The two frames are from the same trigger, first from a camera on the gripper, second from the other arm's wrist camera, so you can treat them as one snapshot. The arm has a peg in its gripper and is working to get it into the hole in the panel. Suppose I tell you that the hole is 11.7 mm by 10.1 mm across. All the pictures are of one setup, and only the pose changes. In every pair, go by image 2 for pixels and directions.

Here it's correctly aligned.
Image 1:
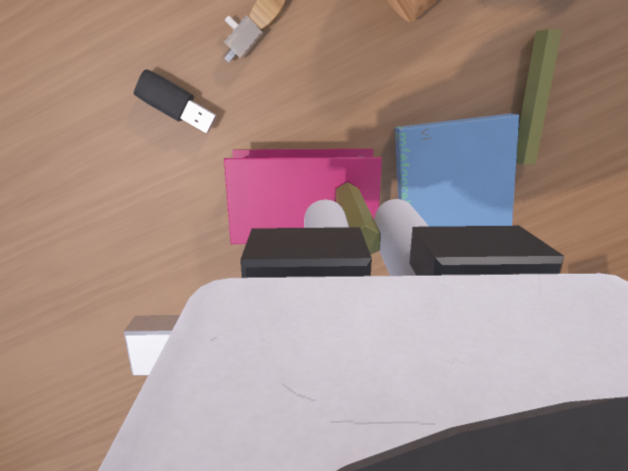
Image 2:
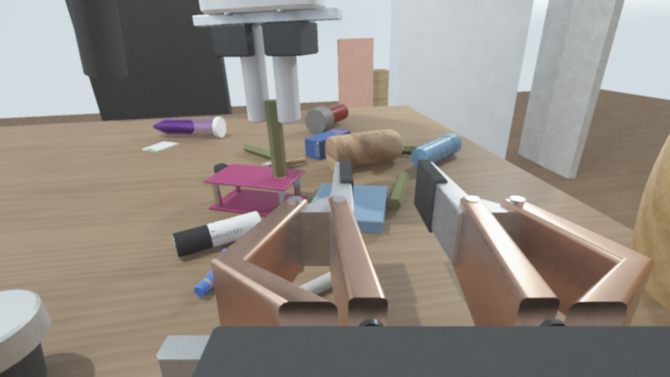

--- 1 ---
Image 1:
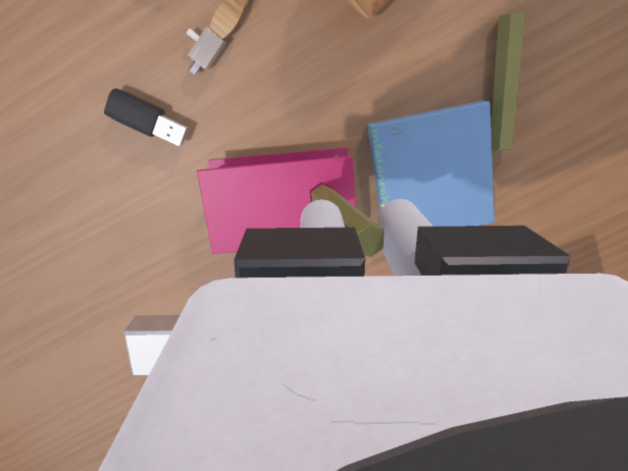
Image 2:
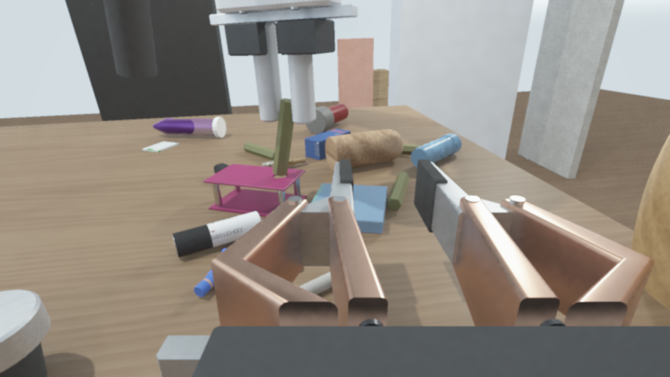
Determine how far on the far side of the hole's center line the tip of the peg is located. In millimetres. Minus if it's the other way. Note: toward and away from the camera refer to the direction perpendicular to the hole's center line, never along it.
0.0
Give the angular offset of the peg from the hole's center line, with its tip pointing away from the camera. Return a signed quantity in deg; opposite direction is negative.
+6
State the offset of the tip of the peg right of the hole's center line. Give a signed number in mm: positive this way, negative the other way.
0.0
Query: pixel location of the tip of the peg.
[279, 173]
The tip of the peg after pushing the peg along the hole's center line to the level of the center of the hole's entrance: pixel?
[280, 175]

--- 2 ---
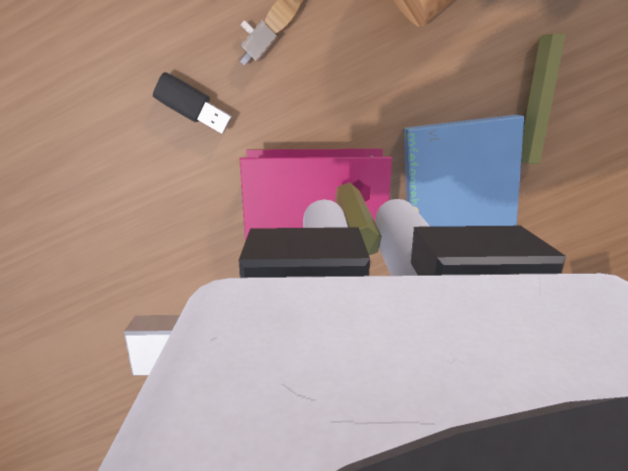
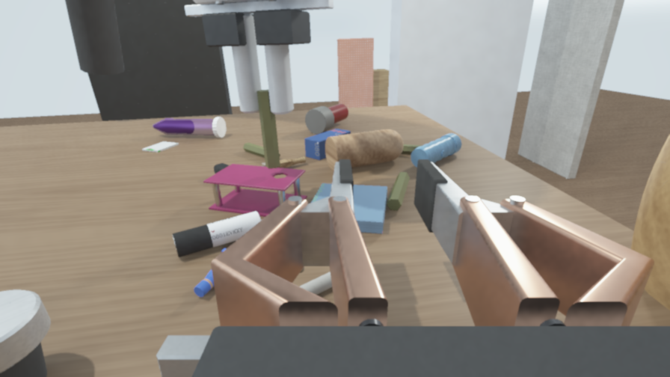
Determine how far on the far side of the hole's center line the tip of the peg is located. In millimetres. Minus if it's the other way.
+3.5
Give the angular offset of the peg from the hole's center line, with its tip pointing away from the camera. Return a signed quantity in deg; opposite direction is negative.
0
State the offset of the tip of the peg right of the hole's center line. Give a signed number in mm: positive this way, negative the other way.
-4.4
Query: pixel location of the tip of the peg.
[273, 166]
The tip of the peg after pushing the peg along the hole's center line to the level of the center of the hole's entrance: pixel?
[273, 174]

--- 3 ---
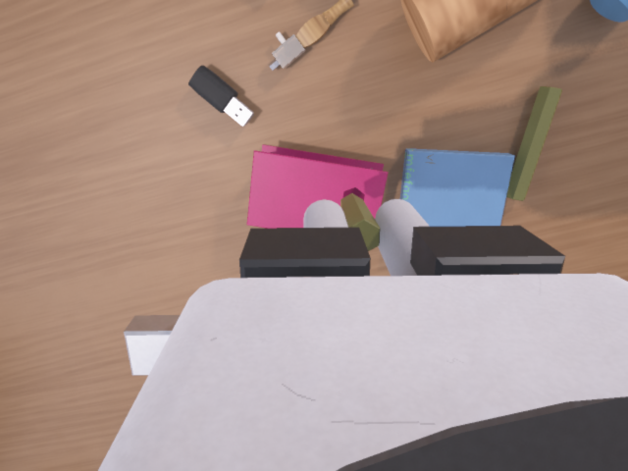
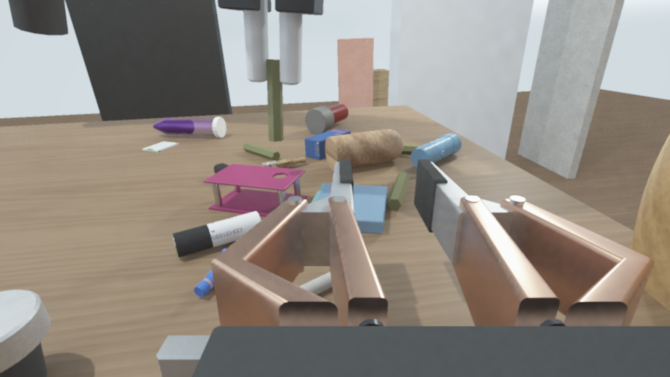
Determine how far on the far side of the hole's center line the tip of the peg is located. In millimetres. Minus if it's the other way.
+3.9
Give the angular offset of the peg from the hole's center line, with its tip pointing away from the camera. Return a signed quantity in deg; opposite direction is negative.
-5
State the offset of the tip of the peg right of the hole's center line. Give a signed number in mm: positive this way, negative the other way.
-0.2
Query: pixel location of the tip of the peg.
[276, 140]
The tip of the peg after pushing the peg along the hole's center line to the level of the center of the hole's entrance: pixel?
[279, 173]

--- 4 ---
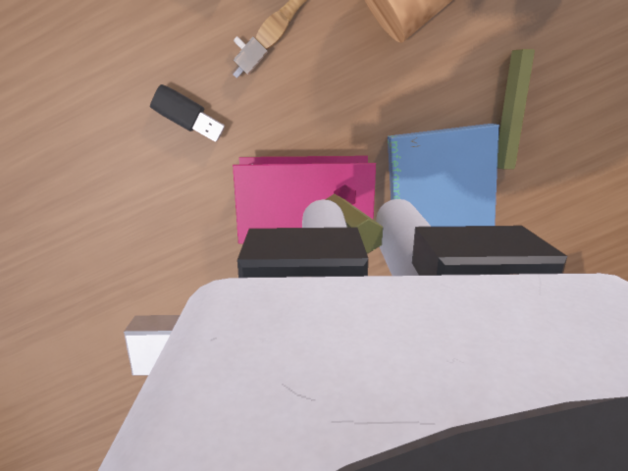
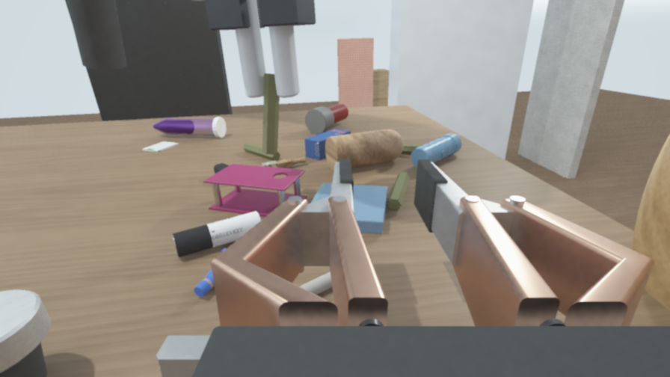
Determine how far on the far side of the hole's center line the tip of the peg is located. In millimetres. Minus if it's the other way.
+3.4
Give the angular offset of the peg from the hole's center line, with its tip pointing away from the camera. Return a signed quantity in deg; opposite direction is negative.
-2
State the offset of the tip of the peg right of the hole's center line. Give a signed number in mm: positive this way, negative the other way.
-5.5
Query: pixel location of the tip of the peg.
[269, 152]
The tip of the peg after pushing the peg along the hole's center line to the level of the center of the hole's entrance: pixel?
[272, 174]

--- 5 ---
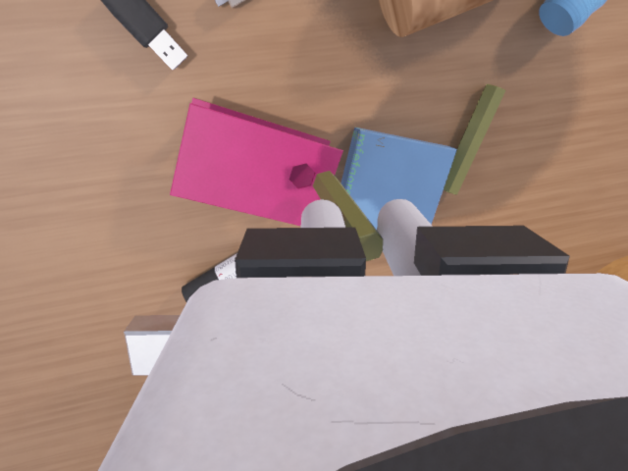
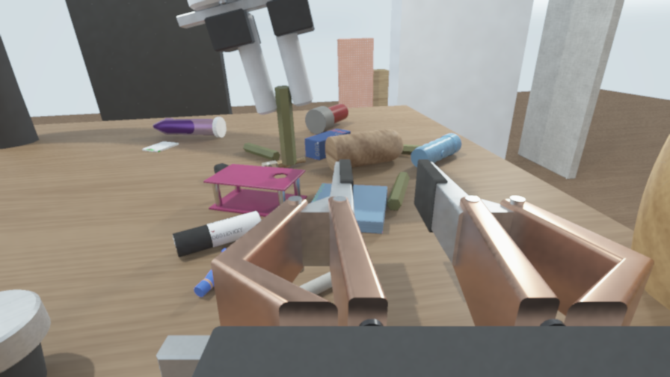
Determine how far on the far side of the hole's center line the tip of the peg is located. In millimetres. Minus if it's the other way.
-1.5
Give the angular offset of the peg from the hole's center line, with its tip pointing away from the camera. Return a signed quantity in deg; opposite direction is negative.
+5
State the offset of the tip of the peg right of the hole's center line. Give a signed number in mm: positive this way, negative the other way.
+7.5
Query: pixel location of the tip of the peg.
[289, 163]
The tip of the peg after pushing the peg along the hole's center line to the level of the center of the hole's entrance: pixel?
[290, 175]
